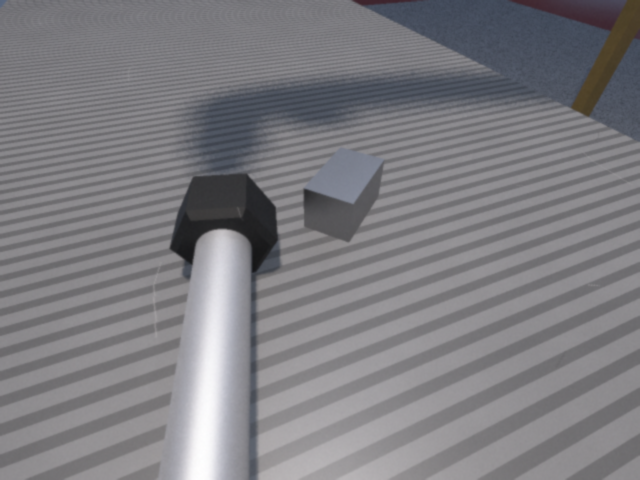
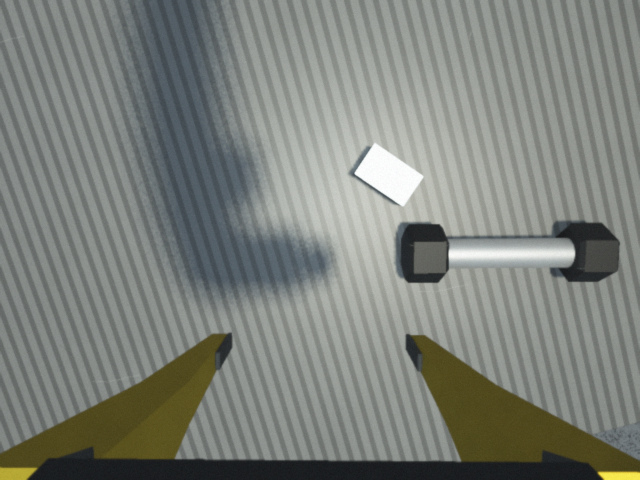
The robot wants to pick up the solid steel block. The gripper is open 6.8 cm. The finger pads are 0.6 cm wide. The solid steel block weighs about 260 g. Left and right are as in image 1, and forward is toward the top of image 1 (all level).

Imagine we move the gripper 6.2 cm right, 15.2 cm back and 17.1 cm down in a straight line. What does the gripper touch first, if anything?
Nothing
